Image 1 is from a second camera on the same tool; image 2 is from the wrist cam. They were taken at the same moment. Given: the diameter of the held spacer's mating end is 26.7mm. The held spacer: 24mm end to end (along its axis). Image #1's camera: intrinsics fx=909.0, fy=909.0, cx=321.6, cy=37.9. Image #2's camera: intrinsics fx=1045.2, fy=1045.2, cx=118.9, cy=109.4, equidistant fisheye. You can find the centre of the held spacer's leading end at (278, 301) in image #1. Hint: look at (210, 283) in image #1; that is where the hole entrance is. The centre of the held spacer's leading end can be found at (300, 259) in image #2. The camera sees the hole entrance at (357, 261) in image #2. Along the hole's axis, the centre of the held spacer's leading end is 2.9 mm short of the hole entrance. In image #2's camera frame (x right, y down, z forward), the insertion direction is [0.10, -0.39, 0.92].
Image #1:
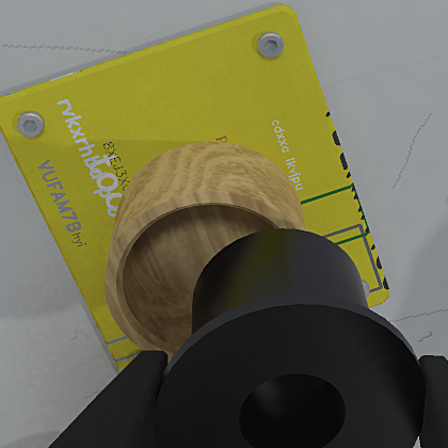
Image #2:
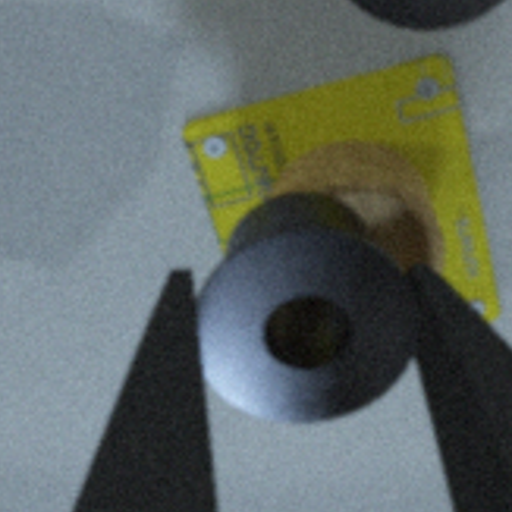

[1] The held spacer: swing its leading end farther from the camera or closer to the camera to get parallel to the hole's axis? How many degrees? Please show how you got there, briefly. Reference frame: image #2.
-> If it were straight, the held spacer would be seen about 31° from end-on
It's seen about 30° from end-on
Its rear end leans 31 - 30 = 1° closer to the camera, so its leading end points farther from the camera
So: closer, 1°
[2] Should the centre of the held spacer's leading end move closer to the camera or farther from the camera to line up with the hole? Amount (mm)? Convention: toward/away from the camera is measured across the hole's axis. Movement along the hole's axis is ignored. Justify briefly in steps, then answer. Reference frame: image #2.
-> Image #2: leading end at (300, 259), hole at (357, 261)
Image #1: leading end at (278, 301), hole at (210, 283)
Let g be the gap along the axis, d the offset away from image #2's camera, and s the offset to the right in image #2
s ≈ -10.0 mm
In image #2 it looks -2.3 mm out along the axis: 0.53 g + 0.85 d + 0.04 s = -2.3
In image #1 it looks 3.0 mm out along the axis: 0.57 g - 0.8 d + 0.19 s = 3.0
Solving: g = 2.9 mm, d = -4.1 mm
So: farther, 4.1 mm
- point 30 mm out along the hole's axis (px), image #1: (209, 424)
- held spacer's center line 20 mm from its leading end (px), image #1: (290, 395)
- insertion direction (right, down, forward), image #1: [-0.11, -0.34, 0.93]
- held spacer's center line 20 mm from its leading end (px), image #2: (305, 320)
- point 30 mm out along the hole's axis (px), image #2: (375, 360)
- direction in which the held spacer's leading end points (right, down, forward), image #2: [0.11, -0.36, 0.93]
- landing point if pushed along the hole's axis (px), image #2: (299, 250)
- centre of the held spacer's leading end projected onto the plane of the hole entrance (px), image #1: (277, 290)
